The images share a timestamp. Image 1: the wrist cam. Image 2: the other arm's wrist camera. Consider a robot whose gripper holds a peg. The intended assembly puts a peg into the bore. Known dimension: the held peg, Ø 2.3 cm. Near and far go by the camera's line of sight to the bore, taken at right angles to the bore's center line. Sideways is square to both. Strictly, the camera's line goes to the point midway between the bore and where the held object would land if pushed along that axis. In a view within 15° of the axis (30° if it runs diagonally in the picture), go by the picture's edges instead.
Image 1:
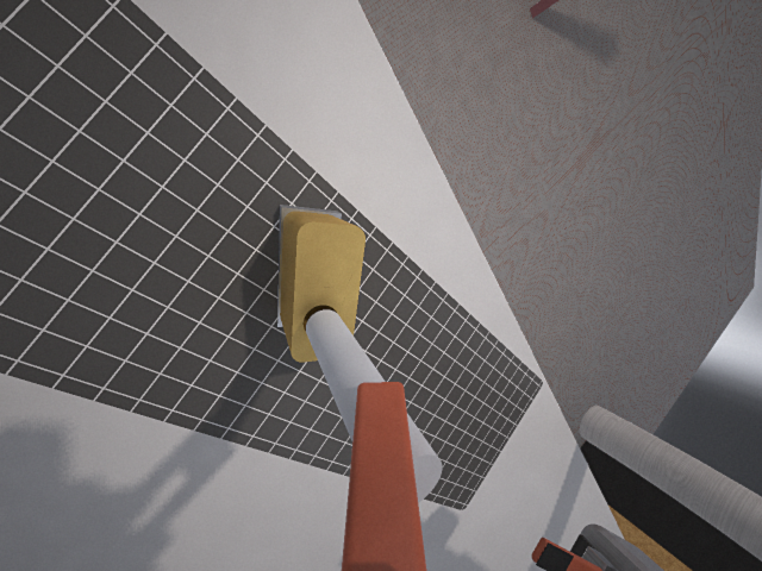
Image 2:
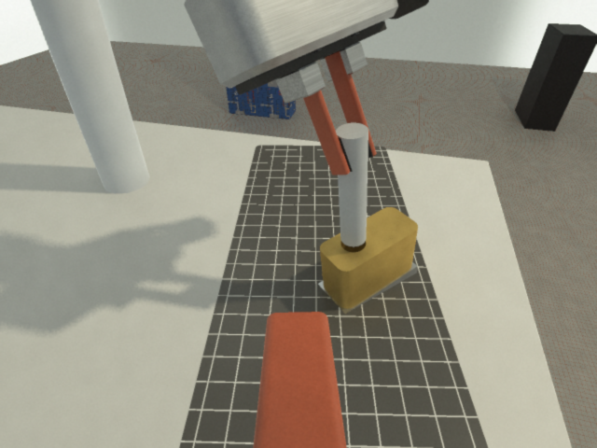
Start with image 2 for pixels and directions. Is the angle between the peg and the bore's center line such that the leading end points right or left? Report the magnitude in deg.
0°
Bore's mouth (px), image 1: [321, 321]
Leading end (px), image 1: [324, 326]
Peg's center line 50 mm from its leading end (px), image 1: [350, 373]
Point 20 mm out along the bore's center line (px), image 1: [329, 336]
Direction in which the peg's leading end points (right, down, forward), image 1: [-0.42, -0.34, 0.84]
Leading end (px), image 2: [353, 237]
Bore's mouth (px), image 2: [353, 243]
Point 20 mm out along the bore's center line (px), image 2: [353, 227]
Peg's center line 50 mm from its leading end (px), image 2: [352, 194]
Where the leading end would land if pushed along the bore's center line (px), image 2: [353, 243]
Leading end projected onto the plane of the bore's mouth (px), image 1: [321, 321]
